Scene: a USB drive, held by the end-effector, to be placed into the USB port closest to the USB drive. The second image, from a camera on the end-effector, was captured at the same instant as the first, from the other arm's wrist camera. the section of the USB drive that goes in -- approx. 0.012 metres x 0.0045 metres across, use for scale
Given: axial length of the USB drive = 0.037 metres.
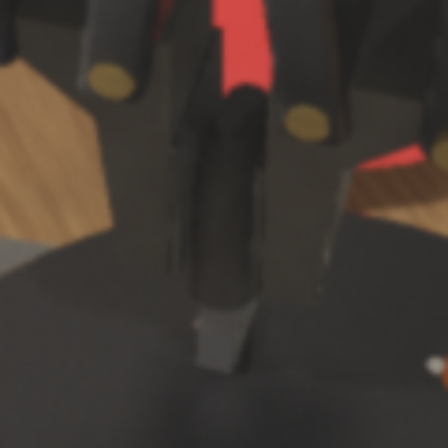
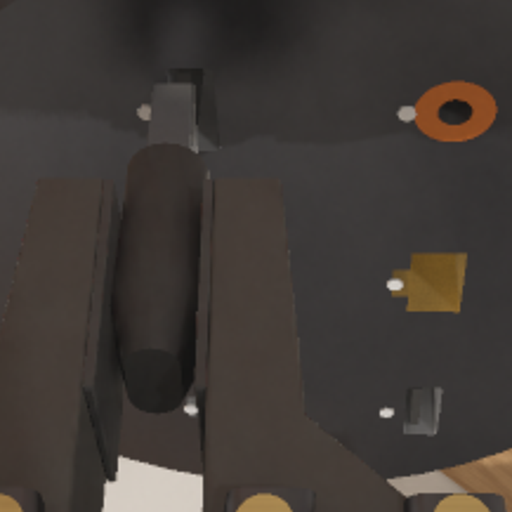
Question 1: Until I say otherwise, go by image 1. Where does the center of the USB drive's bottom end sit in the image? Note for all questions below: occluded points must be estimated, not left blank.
(226, 336)

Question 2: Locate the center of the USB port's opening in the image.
(244, 333)

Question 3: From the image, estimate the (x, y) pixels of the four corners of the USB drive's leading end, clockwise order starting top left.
(221, 298), (255, 306), (231, 375), (195, 366)

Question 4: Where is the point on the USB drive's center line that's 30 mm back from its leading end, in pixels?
(239, 156)

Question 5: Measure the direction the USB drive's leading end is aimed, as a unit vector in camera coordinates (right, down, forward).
[-0.07, 0.74, 0.67]

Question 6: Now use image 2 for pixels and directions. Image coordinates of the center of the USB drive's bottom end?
(176, 124)

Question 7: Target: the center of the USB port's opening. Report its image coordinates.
(194, 111)

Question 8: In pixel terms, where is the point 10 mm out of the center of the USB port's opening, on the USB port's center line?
(186, 174)

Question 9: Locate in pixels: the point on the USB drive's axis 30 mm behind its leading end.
(159, 323)

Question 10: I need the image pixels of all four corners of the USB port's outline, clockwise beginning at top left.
(166, 68), (213, 68), (220, 151), (176, 151)

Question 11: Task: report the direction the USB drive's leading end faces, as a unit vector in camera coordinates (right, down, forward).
[0.00, -0.70, 0.72]

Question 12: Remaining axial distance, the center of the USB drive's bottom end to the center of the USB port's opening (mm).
1 mm

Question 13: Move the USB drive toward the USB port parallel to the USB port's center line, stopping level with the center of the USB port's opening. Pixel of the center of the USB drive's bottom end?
(177, 120)

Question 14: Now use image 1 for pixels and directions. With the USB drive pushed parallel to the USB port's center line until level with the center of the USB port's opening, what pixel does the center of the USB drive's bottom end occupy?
(226, 339)

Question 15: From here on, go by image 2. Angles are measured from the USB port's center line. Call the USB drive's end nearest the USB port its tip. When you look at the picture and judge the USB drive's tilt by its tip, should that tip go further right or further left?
The tip should go further right.

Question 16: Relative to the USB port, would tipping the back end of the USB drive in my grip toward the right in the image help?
No

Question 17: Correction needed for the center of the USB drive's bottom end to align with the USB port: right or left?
Right

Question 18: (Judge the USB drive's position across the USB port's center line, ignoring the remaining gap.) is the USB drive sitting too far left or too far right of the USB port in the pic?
too far left

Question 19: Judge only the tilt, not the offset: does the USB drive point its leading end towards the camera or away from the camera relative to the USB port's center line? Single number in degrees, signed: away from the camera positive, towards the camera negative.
4

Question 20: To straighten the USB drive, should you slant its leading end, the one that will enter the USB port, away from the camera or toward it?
toward

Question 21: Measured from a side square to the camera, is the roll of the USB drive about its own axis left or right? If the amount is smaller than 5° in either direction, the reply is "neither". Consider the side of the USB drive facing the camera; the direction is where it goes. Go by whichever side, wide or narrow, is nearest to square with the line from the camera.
Left

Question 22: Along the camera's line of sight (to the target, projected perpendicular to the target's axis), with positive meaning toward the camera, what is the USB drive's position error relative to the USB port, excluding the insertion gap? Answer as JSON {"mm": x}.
{"mm": -2}

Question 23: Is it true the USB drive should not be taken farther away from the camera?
Yes

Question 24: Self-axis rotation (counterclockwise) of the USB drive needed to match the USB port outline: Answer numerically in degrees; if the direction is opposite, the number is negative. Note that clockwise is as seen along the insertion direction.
2

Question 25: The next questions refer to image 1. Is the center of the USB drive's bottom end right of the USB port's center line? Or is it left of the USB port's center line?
Left

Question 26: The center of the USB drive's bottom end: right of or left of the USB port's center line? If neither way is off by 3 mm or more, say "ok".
ok
